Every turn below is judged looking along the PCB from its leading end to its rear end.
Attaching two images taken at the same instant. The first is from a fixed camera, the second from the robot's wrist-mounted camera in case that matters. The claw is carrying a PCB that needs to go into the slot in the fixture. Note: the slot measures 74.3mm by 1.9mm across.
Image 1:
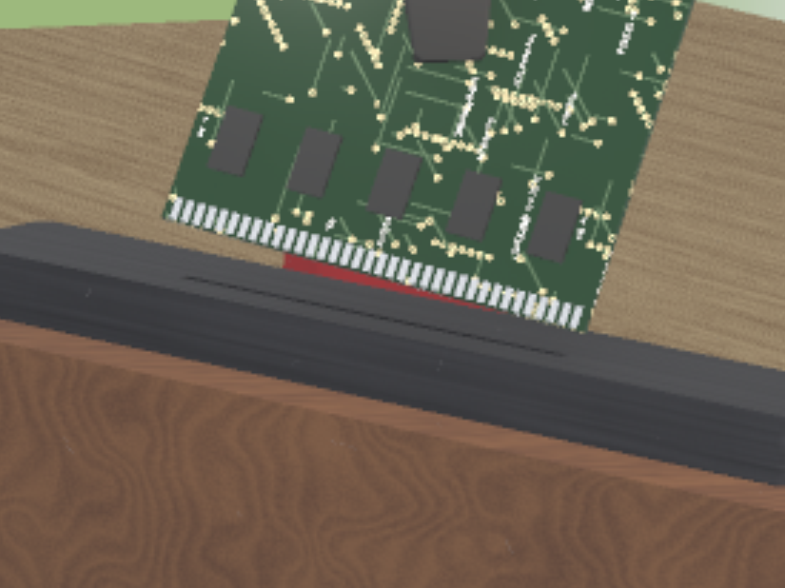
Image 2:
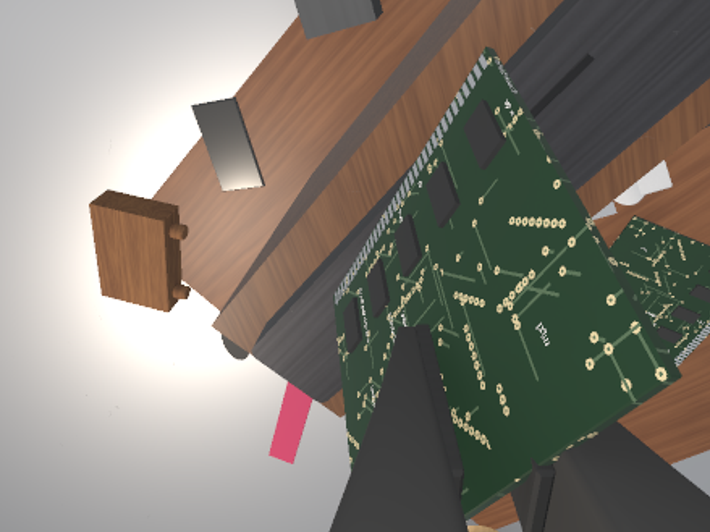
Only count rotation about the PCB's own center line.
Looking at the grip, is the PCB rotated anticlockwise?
yes
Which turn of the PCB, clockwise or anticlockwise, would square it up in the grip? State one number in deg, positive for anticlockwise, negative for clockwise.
-22
